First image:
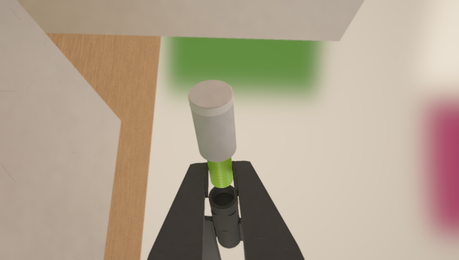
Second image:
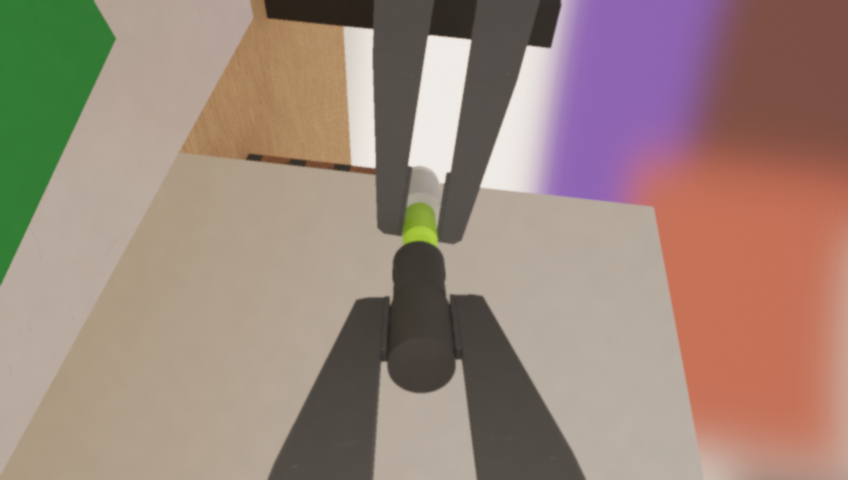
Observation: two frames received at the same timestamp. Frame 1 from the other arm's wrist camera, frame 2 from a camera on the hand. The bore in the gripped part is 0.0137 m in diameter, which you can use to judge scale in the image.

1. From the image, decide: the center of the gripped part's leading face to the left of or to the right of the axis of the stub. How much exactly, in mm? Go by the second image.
0.7 mm left

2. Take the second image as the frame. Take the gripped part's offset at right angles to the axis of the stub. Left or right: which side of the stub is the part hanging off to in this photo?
left

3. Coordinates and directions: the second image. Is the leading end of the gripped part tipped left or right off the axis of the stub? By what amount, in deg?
0°

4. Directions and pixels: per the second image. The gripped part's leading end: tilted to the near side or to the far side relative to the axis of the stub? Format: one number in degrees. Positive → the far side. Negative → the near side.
-1
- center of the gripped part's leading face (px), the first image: (223, 195)
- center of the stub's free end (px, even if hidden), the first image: (222, 180)
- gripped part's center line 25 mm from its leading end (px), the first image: (226, 216)
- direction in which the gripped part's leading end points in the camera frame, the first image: [-0.07, -0.68, -0.73]
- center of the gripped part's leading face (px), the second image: (418, 263)
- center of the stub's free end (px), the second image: (420, 244)
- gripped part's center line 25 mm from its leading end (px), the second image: (419, 303)
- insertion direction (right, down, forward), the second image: [-0.02, -0.42, 0.91]
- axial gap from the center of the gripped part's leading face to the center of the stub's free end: 15.2 mm
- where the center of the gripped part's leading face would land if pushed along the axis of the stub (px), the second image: (418, 244)
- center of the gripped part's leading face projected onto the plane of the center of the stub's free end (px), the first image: (220, 180)

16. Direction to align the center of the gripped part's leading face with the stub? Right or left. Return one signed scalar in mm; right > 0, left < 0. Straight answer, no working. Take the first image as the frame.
0.7

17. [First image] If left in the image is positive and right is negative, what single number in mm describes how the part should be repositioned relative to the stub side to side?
-0.7 mm
